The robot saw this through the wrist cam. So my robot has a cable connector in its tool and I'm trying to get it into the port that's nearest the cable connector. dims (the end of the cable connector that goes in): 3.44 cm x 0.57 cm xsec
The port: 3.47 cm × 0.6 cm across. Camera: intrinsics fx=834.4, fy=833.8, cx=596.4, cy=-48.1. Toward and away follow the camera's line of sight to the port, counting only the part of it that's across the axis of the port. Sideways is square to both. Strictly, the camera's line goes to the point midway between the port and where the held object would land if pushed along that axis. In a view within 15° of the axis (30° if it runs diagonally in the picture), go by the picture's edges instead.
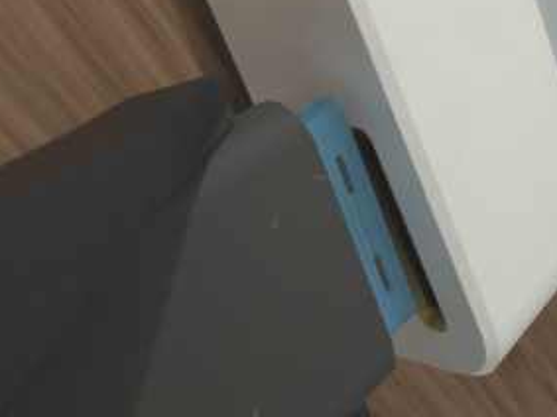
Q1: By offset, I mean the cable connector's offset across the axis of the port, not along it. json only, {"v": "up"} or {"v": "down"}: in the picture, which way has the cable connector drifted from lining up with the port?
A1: {"v": "up"}
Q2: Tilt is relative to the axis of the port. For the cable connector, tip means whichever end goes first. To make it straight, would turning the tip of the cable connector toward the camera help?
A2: Yes
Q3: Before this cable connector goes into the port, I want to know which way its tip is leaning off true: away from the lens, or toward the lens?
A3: Away from the lens
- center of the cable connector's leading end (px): (367, 208)
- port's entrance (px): (396, 233)
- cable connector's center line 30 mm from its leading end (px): (169, 369)
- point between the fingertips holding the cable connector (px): (264, 273)
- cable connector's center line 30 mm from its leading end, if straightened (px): (169, 376)
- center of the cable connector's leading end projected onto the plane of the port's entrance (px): (380, 197)
